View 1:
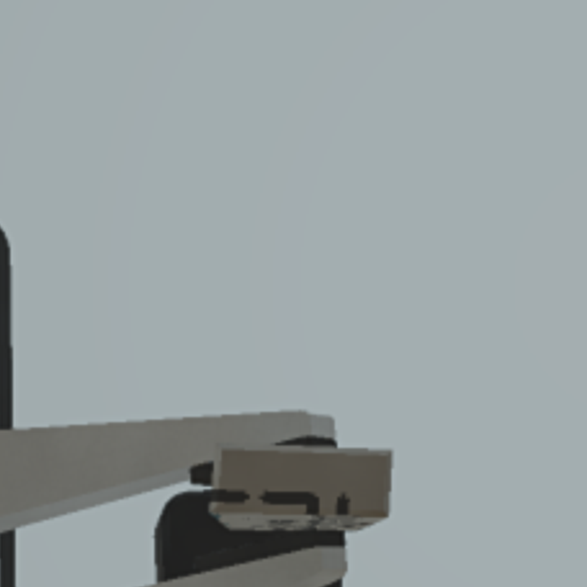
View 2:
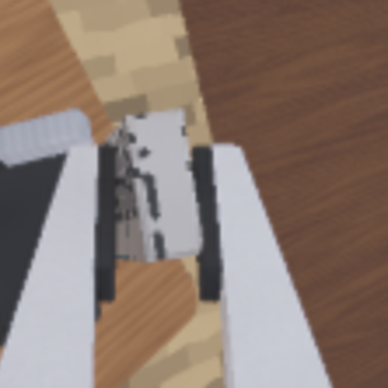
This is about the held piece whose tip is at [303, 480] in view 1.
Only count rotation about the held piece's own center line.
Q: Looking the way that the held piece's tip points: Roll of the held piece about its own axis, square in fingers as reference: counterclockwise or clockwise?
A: counterclockwise
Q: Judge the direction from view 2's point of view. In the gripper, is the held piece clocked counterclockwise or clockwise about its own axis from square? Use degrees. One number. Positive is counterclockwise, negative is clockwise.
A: 8
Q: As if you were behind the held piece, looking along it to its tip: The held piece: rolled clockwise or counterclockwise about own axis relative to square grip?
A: counterclockwise
